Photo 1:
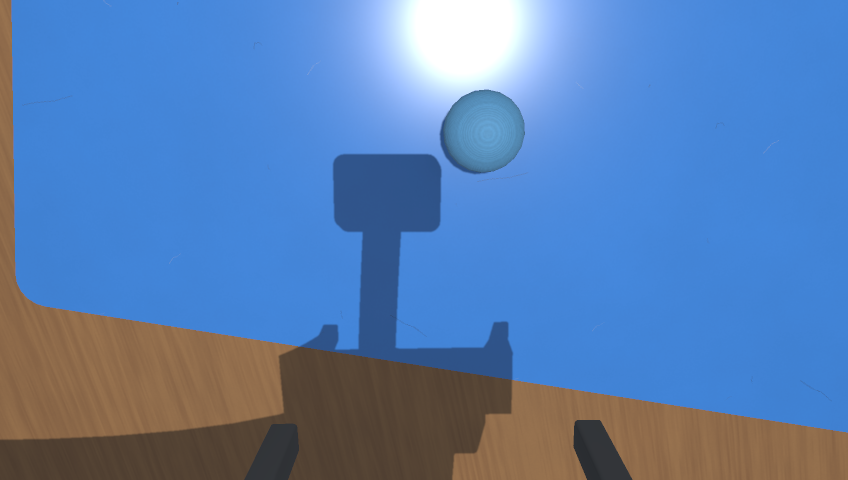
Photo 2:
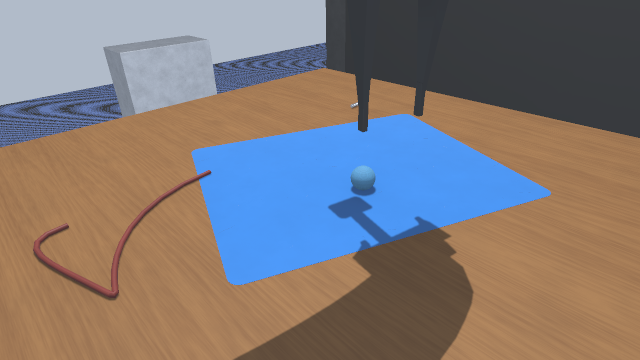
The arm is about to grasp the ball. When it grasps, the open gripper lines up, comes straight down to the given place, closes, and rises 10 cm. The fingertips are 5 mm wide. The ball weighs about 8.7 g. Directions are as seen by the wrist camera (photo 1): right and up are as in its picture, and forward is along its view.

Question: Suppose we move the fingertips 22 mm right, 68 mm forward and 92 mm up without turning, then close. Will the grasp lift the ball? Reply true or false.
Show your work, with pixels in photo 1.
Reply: Open fingertips: [404, 111] and [583, 108]
Their height above the table: 22 mm
Way in: clear.
The fingers overlap it by 7 mm from their tips.
They meet a corner or a slope.
That's too steep for friction to hold.
Answer: false

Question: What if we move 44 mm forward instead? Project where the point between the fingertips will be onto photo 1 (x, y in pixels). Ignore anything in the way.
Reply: [432, 385]

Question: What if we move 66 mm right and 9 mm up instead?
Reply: [720, 397]

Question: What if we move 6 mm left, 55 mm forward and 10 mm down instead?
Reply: [415, 407]

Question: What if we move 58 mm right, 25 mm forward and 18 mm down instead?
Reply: [639, 467]
